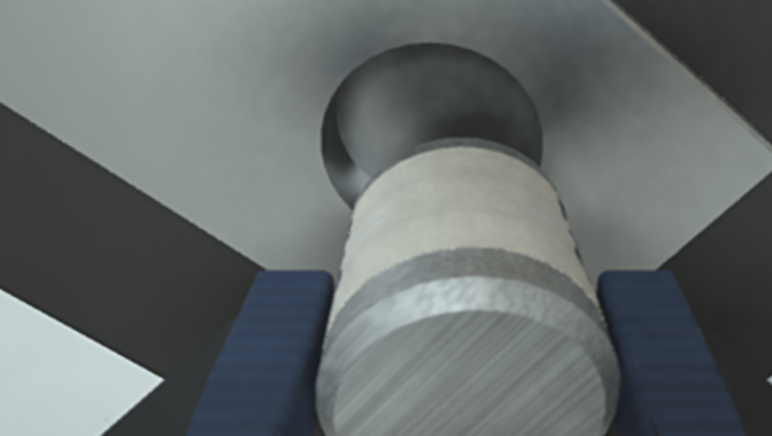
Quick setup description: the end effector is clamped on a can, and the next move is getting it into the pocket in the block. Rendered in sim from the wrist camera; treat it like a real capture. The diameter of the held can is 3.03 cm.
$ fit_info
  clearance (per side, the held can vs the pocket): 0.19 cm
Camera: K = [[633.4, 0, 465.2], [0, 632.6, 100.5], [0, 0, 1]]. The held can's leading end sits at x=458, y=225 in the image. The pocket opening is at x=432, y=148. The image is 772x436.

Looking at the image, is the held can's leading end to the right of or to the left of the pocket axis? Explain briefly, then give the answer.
Leading end at x=458, y=225, pocket at x=432, y=148
Gap along the axis ≈ 9.5 mm
Pushed straight in, it lands at x=459, y=191
Its miss has a component of 29.6 px right
Scale that way ≈ 6.45 px/mm
Offset = 29.6 / 6.45 = 4.6 mm
Final answer: right
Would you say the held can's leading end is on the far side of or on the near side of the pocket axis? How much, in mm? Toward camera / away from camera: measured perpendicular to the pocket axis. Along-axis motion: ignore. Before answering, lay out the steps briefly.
Leading end at x=458, y=225, pocket at x=432, y=148
Gap along the axis ≈ 9.5 mm
Pushed straight in, it lands at x=459, y=191
Its miss has a component of 41.2 px to the far side
Scale that way ≈ 5.66 px/mm
Offset = 41.2 / 5.66 = 7.3 mm
Final answer: 7.3 mm to the far side
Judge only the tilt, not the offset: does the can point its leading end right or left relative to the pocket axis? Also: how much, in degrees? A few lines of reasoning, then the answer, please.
Leading end at x=458, y=225
30 mm back along its center line: x=469, y=396
If it were straight, that would be at x=455, y=396
The difference has a component of 14.1 px right
At about 9.99 px/mm, that's 14.1 / 9.99 = 1.4 mm
Its rear end leans asin(1.4 / 30) = 3° that way, so its leading end points left
Final answer: 3 degrees left
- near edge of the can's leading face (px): x=464, y=144
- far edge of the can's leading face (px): x=453, y=298
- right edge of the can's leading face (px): x=548, y=228
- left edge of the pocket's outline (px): x=320, y=142
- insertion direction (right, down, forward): [0.00, -0.39, 0.92]
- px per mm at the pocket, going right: 6.6
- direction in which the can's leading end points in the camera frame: [-0.05, -0.39, 0.92]
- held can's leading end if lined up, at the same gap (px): x=428, y=180
